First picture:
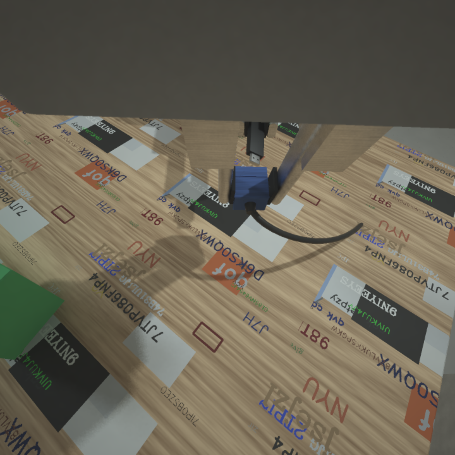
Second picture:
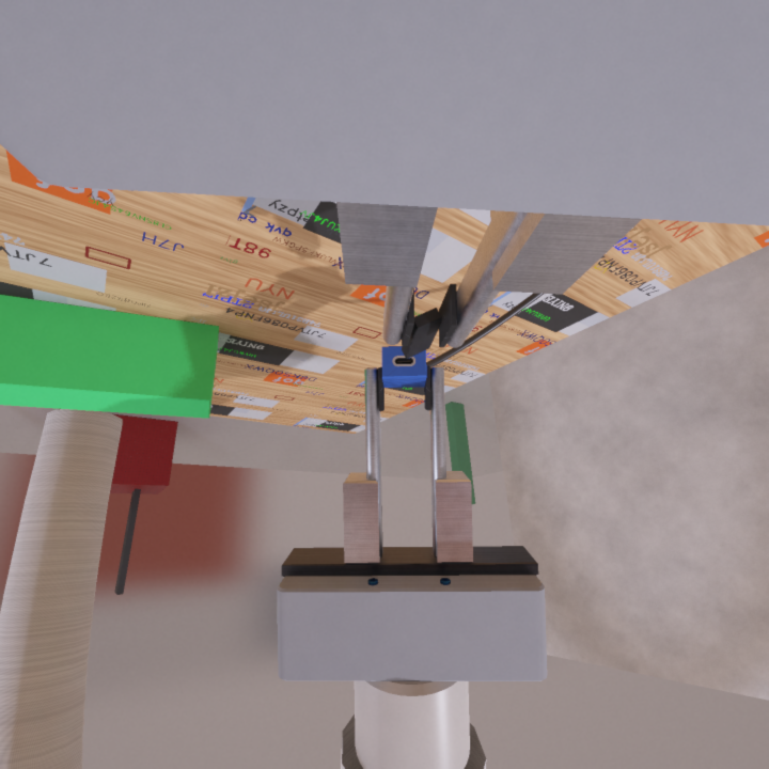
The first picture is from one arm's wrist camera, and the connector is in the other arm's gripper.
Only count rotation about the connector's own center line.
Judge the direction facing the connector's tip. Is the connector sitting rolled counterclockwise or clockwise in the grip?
Clockwise
